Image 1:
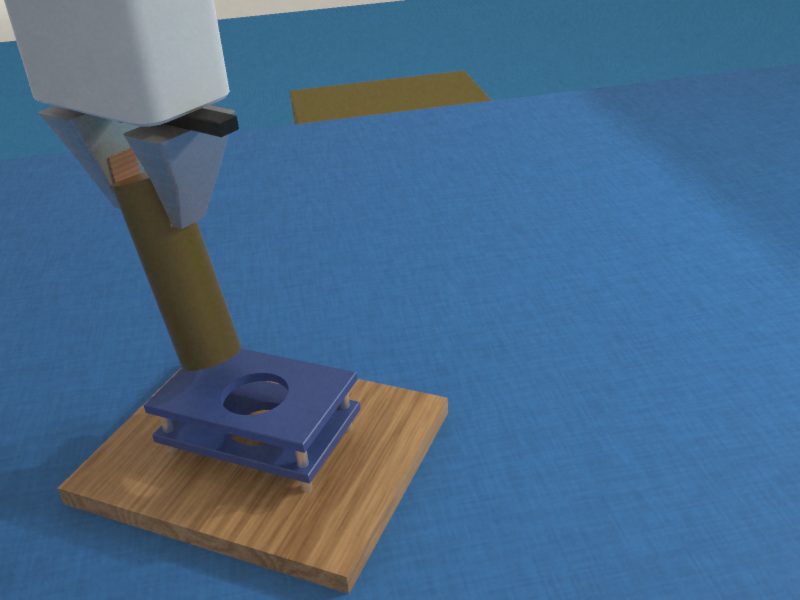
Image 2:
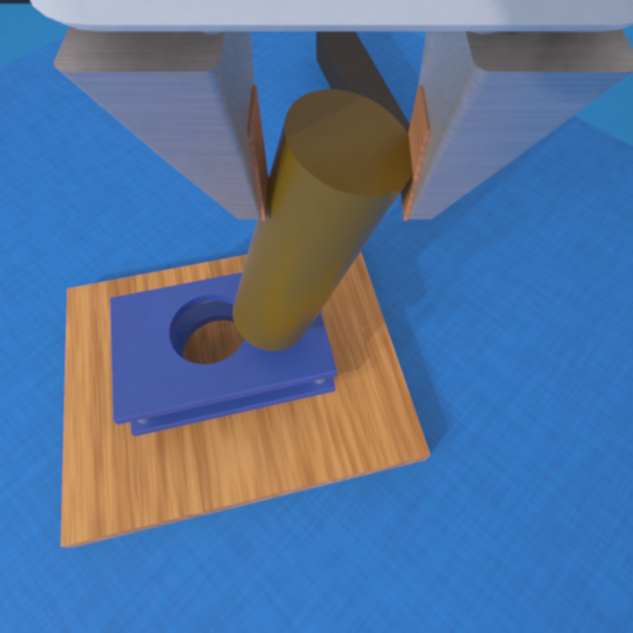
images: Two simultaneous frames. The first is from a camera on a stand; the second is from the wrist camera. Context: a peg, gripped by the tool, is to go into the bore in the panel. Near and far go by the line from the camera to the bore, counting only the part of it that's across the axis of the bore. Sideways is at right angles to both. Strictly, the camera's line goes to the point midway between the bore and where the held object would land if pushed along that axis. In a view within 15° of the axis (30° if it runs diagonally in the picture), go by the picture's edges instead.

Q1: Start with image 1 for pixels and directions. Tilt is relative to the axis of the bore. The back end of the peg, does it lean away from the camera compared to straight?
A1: Yes
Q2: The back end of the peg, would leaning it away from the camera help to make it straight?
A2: No
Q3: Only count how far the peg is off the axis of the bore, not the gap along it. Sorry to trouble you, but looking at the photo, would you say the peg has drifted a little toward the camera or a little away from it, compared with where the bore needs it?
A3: away
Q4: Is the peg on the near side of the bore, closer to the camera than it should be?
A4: No
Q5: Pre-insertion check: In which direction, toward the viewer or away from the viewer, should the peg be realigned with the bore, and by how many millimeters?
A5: Toward the viewer, 20.7 mm
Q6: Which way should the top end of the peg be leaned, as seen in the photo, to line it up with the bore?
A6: Right
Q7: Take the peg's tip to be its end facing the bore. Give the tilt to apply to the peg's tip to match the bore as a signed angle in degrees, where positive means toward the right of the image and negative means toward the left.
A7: -7°
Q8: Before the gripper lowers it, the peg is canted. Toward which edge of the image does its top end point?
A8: Left
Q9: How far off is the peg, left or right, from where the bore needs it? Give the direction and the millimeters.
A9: 15.8 mm left
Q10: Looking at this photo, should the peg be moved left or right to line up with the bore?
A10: It should be moved right.
